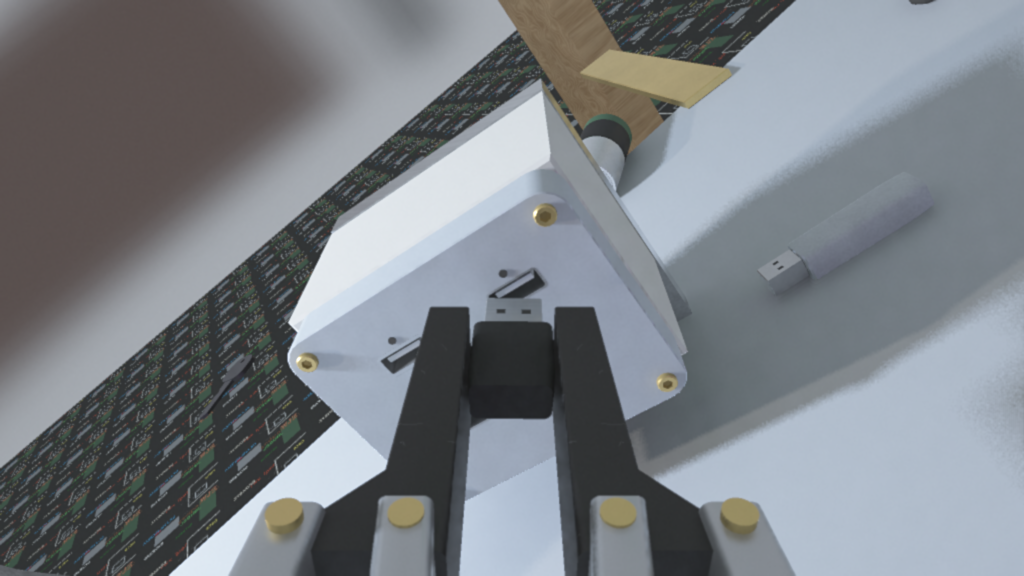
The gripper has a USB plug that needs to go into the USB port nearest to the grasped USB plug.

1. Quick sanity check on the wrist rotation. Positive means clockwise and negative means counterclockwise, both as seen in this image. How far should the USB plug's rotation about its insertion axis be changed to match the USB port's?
-35°

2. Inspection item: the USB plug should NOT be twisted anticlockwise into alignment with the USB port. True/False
False

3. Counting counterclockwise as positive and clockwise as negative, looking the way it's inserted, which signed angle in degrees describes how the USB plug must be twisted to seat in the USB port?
35°

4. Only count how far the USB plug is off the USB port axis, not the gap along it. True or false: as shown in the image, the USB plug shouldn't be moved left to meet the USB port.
True

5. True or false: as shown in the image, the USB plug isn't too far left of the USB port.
False
